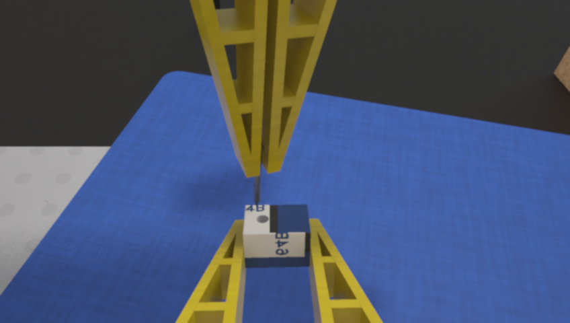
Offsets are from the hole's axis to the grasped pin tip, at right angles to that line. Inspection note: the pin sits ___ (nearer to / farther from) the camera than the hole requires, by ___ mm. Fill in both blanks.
Farther from, 5.9 mm
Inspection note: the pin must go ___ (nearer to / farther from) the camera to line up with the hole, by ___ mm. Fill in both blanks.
Nearer to, 5.9 mm
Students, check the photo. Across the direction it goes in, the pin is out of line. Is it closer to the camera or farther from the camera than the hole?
Farther
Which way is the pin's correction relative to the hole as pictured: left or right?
Right
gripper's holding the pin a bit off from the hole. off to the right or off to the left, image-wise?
to the left
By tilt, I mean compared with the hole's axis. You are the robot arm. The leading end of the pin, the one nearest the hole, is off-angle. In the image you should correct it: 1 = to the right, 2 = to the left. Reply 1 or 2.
1
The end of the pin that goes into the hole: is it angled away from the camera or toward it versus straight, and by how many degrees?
Away from the camera, 7°
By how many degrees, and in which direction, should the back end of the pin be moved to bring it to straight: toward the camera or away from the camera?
7°, away from the camera
